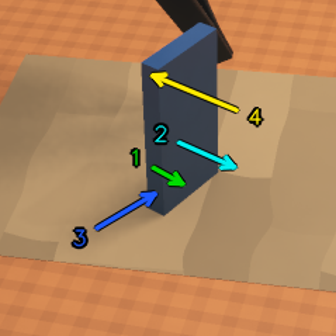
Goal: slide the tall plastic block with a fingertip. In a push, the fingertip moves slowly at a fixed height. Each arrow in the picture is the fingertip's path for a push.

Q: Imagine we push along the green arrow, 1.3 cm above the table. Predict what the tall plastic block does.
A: It slides, and turns counterclockwise by about 35° (seen from above).
